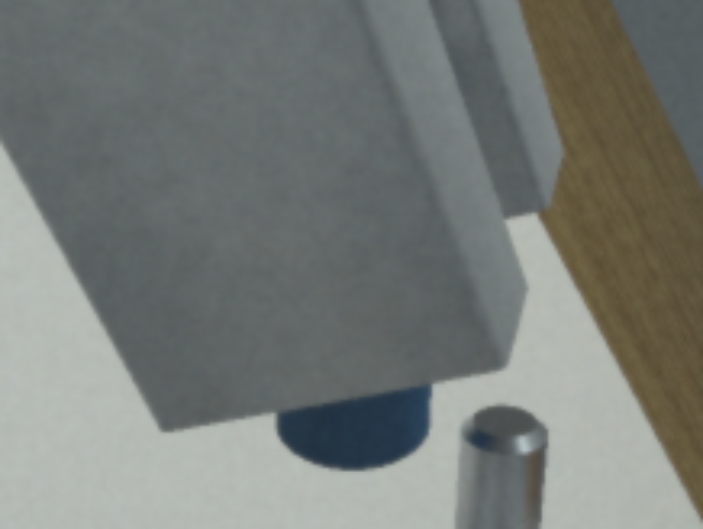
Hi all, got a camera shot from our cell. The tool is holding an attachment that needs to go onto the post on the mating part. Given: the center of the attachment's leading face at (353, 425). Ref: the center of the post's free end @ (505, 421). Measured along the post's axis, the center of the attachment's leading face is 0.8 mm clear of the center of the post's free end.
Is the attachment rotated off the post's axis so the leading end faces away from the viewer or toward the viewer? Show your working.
If it were straight, the attachment would be seen about 60° from end-on
It's seen about 53° from end-on
Its tail end leans 60 - 53 = 7° toward the viewer, so its leading end points away from the viewer
Final answer: Away

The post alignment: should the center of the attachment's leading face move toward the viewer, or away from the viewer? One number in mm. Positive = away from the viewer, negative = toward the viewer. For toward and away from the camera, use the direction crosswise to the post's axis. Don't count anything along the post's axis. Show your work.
Leading end at (353, 425), post at (505, 421)
Gap along the axis ≈ 0.8 mm
Pushed straight on, it lands at (352, 434)
Its miss has a component of 21.0 px toward the viewer
Scale that way ≈ 6.97 px/mm
Offset = 21.0 / 6.97 = 3.0 mm
Final answer: 3.0

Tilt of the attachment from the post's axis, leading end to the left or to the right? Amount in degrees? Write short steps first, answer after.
Leading end at (353, 425)
10 mm back along its center line: (354, 305)
If it were straight, that would be at (356, 297)
The difference has a component of 0.8 px to the left
At about 14.86 px/mm, that's 0.8 / 14.86 = 0.1 mm
Its tail end leans asin(0.1 / 10) = 1° that way, so its leading end points to the right
Final answer: Right, 1 degree

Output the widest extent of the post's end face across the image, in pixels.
64 px

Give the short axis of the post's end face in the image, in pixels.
32 px

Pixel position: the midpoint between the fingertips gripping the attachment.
(378, 278)

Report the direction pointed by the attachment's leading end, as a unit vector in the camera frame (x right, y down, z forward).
[-0.04, 0.84, 0.53]

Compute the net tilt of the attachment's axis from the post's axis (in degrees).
7 degrees
